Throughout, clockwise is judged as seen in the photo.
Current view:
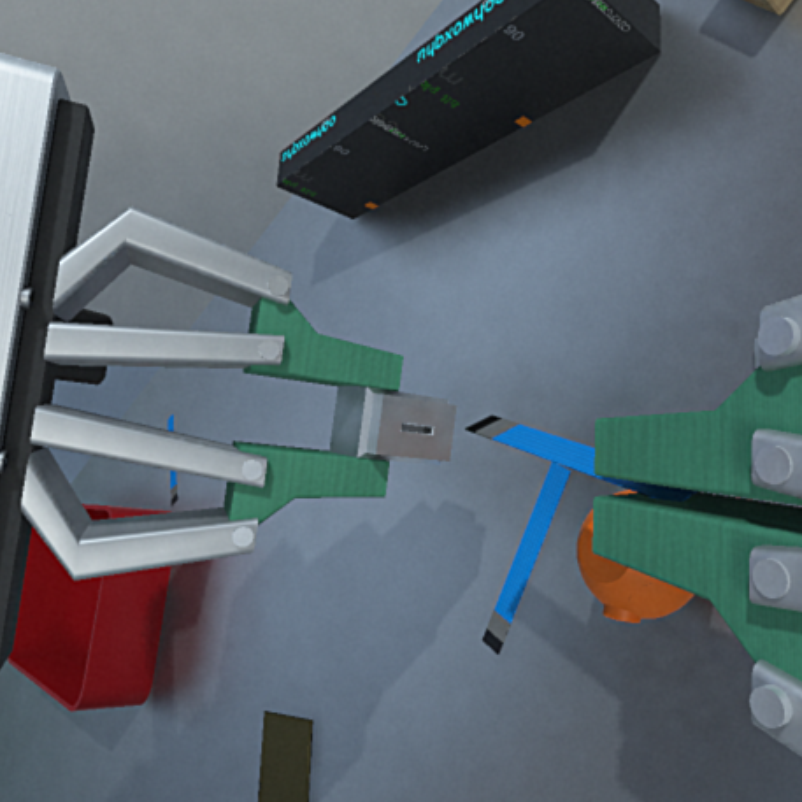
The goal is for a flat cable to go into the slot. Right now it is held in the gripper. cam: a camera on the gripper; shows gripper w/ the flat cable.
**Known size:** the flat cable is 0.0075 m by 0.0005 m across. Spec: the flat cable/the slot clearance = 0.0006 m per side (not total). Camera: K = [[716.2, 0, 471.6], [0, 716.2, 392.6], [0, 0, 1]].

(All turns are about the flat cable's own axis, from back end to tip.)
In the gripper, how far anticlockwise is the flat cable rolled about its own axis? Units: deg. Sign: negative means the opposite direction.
+23
